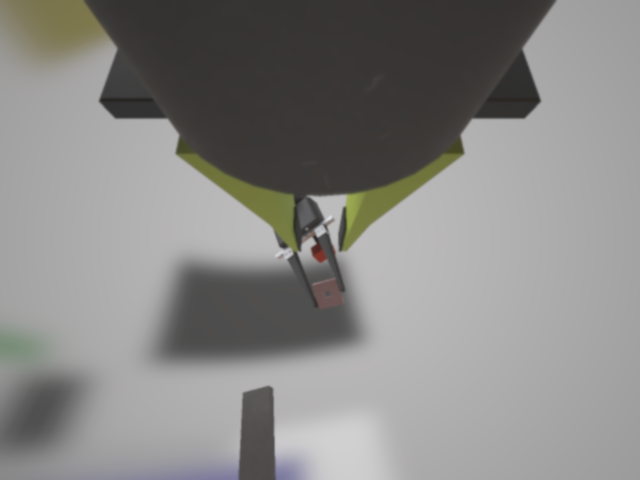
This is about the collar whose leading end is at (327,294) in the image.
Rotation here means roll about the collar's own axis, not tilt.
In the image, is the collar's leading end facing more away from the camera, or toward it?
toward

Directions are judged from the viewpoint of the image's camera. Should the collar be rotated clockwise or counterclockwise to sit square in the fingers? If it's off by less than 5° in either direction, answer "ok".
counterclockwise
